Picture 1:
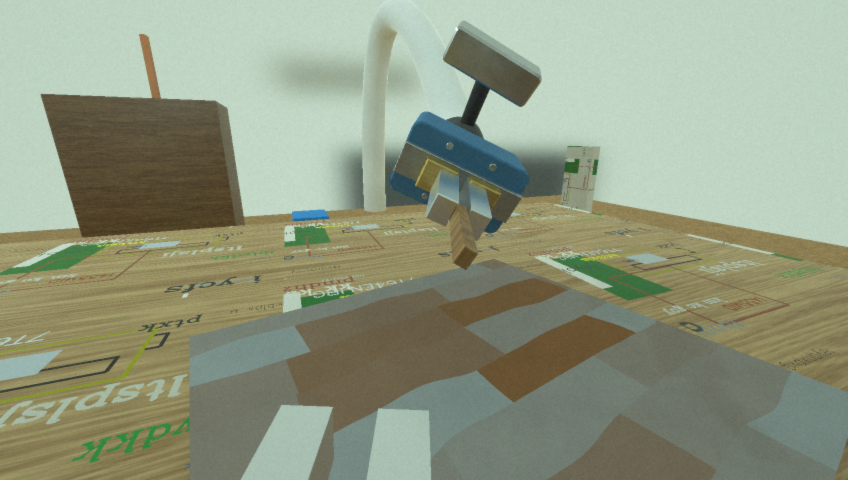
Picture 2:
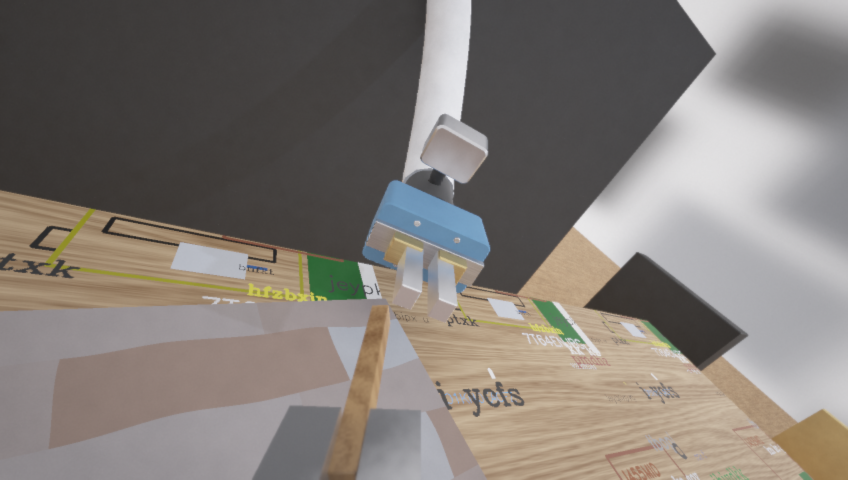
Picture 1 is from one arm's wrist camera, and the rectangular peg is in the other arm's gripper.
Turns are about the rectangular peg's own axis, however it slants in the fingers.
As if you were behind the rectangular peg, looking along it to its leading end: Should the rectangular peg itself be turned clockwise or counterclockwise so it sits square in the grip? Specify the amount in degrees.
clockwise, 6 degrees
